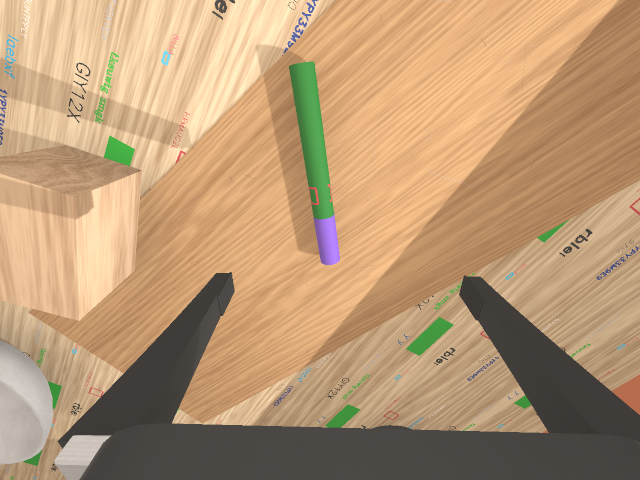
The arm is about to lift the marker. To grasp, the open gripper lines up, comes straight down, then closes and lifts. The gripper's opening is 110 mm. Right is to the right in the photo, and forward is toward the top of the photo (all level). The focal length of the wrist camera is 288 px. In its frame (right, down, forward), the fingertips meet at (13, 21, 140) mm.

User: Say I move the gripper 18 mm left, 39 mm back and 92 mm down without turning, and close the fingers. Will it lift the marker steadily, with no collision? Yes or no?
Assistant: Yes

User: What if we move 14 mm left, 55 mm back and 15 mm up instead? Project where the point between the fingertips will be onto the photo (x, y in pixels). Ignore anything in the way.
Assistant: (317, 386)

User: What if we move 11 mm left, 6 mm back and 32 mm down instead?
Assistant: (324, 260)

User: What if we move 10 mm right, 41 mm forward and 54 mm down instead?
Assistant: (360, 172)

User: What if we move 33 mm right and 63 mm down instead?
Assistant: (390, 230)

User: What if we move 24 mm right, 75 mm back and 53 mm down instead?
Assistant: (370, 324)

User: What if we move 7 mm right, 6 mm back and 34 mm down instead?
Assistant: (353, 258)

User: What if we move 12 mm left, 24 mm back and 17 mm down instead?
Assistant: (321, 300)

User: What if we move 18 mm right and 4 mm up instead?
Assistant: (386, 289)
